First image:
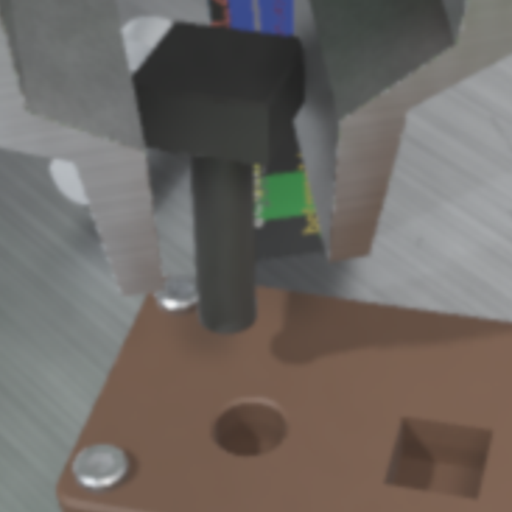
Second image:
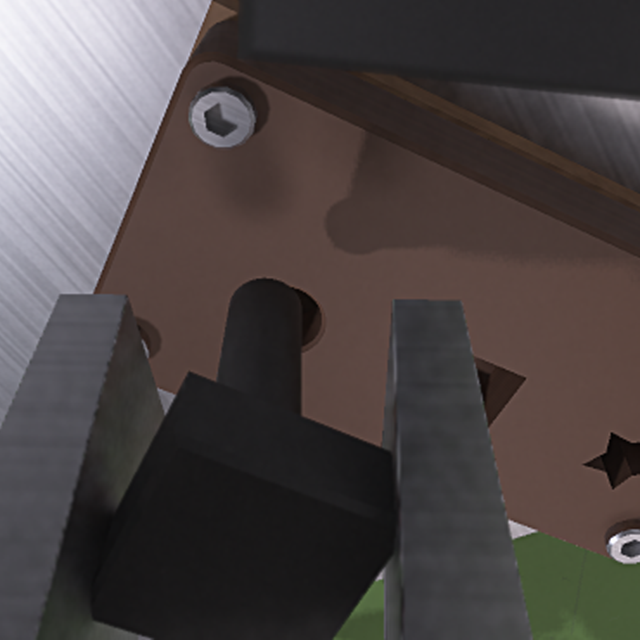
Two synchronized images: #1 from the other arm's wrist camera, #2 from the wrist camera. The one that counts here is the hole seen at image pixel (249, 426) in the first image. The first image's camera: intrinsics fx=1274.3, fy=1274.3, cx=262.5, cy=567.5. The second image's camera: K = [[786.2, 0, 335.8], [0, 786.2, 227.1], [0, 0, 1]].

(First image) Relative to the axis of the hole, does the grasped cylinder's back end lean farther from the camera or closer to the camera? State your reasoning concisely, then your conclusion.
If it were straight, the grasped cylinder would be seen about 48° from end-on
It's seen about 54° from end-on
Its back end leans 54 - 48 = 6° farther from the camera, so its leading end points closer to the camera
Answer: Farther
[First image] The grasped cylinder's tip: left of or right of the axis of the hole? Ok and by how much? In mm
Left, 1.4 mm
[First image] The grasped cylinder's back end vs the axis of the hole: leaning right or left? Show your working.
Leading end at (227, 316)
30 mm back along its center line: (218, 86)
If it were straight, that would be at (204, 101)
The difference has a component of 16.0 px right
At about 9.41 px/mm, that's 16.0 / 9.41 = 1.7 mm
Its back end leans asin(1.7 / 30) = 3° that way, so its leading end points left
Answer: Right
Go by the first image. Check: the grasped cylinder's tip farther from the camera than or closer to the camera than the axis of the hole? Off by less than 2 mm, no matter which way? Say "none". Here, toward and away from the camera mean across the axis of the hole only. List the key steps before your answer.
The first image: leading end at (227, 316), hole at (249, 426)
The second image: leading end at (265, 310), hole at (282, 321)
Let g be the gap along the axis, d the offset away from the first image's camera, and s the offset to the right in the first image
s ≈ -1.4 mm
In the first image it looks 13.8 mm out along the axis: 0.68 g + 0.73 d = 13.8
In the second image it looks -0.8 mm out along the axis: 0.59 g - 0.81 d - 0.04 s = -0.8
Solving: g = 10.8 mm, d = 8.9 mm
Answer: Farther
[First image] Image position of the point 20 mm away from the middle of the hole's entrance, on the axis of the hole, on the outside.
(237, 306)
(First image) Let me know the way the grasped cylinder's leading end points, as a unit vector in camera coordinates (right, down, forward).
[0.01, 0.67, 0.74]
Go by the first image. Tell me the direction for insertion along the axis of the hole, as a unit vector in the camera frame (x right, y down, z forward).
[0.06, 0.60, 0.80]
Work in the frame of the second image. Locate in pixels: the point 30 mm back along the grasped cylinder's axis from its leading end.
(245, 539)
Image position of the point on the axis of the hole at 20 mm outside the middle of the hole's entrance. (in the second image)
(264, 444)
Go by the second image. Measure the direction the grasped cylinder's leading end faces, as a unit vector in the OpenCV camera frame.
[-0.04, -0.40, 0.91]
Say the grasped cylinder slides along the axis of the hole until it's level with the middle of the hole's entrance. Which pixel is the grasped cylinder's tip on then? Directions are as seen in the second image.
(275, 255)
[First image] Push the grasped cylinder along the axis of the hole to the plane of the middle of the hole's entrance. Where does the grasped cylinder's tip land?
(234, 377)
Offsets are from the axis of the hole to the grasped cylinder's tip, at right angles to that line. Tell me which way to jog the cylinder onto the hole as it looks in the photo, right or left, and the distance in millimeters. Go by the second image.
Right, 2.0 millimeters
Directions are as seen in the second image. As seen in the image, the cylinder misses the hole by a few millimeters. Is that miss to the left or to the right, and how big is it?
To the left, 2.0 mm
